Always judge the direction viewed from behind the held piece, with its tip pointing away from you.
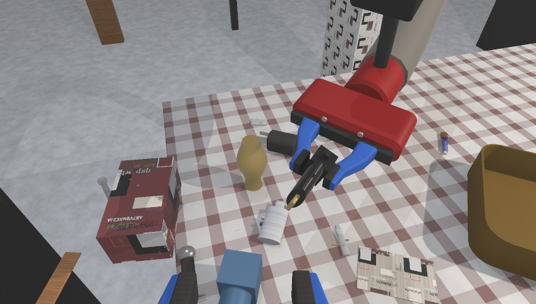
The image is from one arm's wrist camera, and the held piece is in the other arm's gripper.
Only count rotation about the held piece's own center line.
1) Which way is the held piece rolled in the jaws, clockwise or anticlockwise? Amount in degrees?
18° anticlockwise
